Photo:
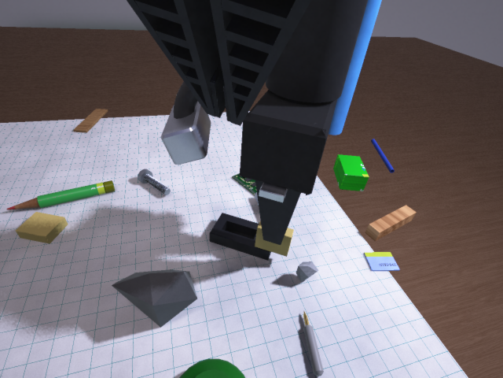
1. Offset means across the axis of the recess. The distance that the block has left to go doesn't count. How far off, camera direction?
21 mm too close to the camera.
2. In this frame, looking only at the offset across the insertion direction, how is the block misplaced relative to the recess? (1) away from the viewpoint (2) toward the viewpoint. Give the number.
2
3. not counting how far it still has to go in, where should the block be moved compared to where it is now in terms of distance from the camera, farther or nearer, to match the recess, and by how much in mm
farther, 21 mm
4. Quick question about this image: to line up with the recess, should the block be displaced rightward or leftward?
It should be displaced leftward.
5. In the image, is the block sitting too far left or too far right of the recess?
Right
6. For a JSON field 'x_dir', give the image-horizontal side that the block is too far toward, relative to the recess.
right
